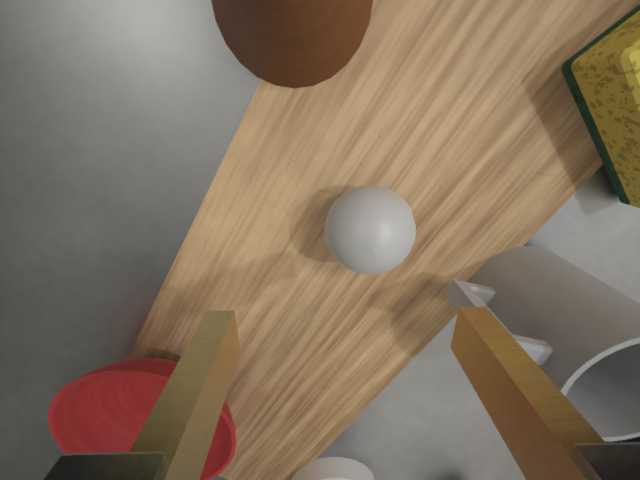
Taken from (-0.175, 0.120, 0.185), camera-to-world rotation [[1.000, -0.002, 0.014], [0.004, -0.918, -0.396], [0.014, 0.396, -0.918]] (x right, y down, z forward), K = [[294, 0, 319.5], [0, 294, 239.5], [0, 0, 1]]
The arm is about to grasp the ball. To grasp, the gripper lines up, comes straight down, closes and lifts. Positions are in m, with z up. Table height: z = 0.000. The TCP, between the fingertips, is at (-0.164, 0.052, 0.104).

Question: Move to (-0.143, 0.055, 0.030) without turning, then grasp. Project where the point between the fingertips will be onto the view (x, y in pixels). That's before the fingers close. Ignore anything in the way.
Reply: (370, 235)

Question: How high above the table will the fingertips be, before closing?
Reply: 0.030 m

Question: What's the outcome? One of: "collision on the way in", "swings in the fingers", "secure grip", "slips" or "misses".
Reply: secure grip

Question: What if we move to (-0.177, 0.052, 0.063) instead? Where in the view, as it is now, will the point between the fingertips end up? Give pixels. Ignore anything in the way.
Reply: (310, 269)

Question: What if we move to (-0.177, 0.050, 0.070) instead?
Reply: (309, 281)
